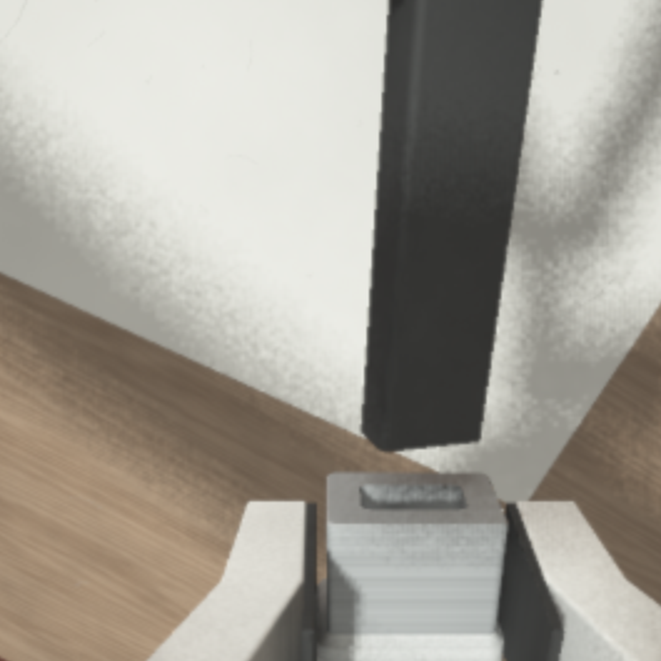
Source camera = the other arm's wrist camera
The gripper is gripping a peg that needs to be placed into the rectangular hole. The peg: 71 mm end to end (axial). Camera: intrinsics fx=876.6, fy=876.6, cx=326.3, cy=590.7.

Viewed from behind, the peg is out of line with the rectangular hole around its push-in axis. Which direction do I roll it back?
Clockwise
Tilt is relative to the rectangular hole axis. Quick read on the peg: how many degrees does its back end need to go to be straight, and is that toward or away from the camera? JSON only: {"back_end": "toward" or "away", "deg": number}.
{"back_end": "away", "deg": 2}
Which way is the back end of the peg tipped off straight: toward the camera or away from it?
The back end is tipped toward the camera.
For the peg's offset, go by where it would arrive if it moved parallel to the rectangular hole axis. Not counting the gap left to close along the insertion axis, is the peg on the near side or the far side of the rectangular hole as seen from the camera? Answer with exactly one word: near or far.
near
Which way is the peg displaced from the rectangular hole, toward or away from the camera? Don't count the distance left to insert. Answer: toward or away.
toward
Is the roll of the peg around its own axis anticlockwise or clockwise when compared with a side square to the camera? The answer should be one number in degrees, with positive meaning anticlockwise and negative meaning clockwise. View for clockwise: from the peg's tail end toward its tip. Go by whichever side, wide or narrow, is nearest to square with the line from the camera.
27
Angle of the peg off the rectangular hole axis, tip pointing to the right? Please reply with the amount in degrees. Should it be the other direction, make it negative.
-2
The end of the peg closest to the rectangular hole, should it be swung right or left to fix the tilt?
It should be swung right.
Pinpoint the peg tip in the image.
[420, 435]
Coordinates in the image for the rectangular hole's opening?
[412, 496]
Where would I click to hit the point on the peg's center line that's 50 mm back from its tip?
[463, 15]
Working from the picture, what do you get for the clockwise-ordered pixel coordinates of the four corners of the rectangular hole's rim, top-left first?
[359, 484], [460, 484], [469, 509], [361, 509]
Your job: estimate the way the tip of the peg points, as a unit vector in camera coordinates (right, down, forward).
[-0.04, 0.85, 0.53]
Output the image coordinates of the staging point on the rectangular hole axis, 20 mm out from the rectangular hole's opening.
[419, 368]
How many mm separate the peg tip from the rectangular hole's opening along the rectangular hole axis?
11.9 mm
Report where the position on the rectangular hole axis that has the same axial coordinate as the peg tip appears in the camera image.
[416, 422]
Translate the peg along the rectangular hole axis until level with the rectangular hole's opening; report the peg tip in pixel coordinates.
[416, 511]
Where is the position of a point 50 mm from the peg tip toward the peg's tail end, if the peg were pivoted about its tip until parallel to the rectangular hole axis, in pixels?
[444, 15]
